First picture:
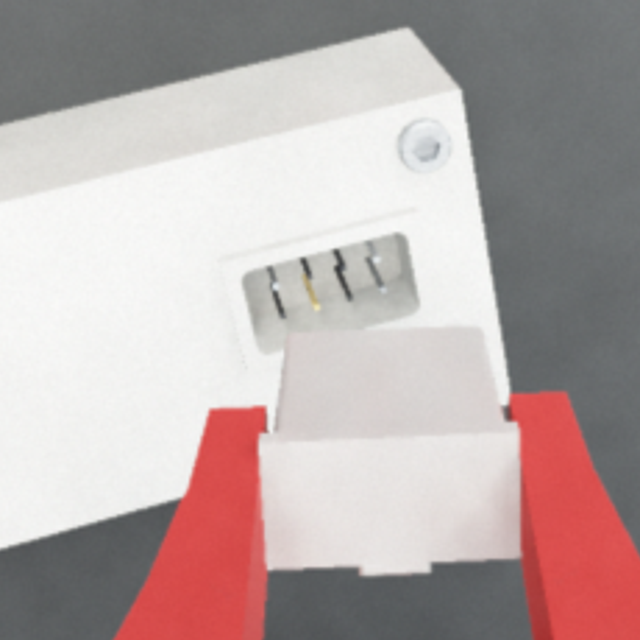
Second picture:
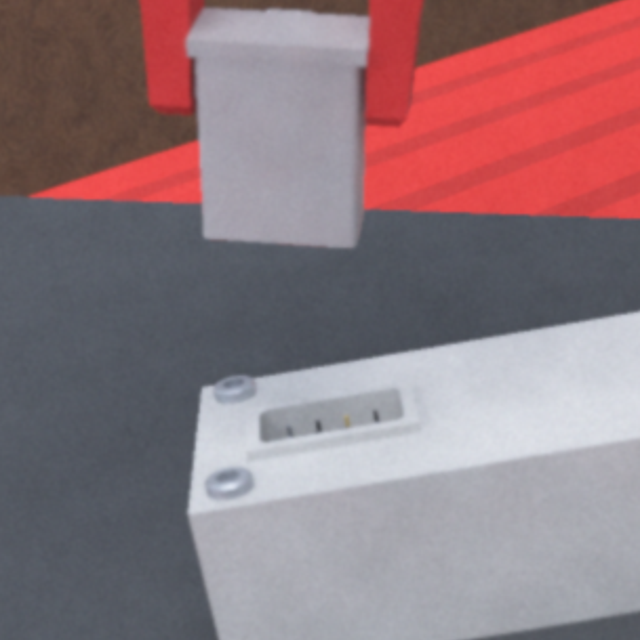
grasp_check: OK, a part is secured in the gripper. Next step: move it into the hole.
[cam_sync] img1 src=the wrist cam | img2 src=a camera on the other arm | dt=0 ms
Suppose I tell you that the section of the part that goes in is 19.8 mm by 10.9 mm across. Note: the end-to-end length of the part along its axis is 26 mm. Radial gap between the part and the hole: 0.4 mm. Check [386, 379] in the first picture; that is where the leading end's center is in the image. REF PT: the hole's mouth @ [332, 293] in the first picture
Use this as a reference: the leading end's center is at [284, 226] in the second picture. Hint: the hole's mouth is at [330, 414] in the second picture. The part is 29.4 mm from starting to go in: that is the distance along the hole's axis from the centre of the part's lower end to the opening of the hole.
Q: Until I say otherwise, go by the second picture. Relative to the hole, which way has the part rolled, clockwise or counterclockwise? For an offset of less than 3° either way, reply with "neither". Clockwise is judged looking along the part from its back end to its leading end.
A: clockwise
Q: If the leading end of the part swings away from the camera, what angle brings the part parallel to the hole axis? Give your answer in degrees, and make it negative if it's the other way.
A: -10
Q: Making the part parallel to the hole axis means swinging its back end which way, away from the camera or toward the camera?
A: away
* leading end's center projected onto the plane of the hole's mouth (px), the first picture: [333, 255]
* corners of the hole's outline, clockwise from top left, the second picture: [259, 411], [399, 387], [405, 418], [258, 444]
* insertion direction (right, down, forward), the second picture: [0.16, 0.87, 0.47]
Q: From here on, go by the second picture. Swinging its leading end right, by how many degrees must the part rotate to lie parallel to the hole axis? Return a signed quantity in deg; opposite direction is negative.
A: 10
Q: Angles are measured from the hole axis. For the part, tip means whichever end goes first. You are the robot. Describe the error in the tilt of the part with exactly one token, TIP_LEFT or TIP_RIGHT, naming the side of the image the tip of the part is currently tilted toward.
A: TIP_LEFT
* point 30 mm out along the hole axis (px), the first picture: [386, 425]
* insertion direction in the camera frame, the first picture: [-0.23, -0.36, 0.90]
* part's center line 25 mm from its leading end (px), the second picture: [282, 35]
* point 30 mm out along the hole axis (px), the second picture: [291, 210]
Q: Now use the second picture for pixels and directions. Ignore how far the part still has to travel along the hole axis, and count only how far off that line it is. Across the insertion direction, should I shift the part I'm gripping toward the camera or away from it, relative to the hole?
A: I should shift it away from the camera.
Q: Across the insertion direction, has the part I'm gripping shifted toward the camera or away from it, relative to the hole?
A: It has shifted toward the camera.
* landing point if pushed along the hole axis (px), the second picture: [324, 429]
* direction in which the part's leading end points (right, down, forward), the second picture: [-0.02, 0.80, 0.61]
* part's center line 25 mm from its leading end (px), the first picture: [391, 496]
